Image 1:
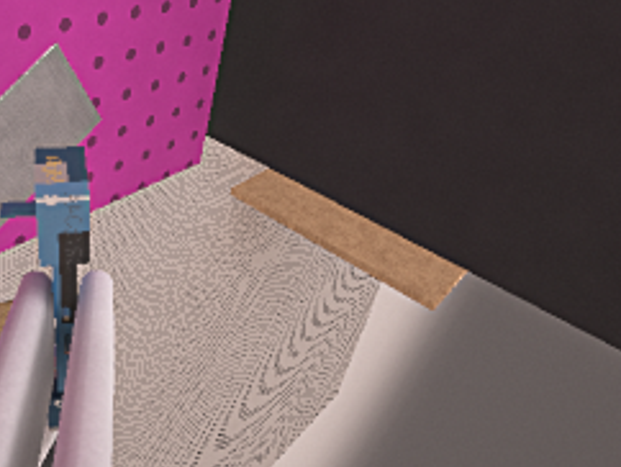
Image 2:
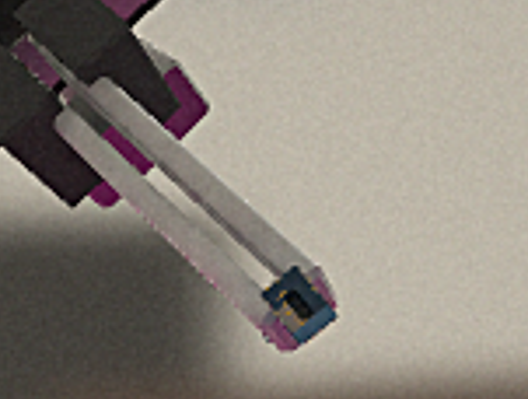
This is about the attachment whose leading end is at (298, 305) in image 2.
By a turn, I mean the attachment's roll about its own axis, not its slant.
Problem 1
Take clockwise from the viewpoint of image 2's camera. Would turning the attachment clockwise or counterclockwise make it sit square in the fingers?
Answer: counterclockwise
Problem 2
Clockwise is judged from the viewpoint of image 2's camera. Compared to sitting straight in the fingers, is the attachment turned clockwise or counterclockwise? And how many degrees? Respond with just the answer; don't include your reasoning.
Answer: clockwise, 7°
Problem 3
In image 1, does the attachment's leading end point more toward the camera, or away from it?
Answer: away
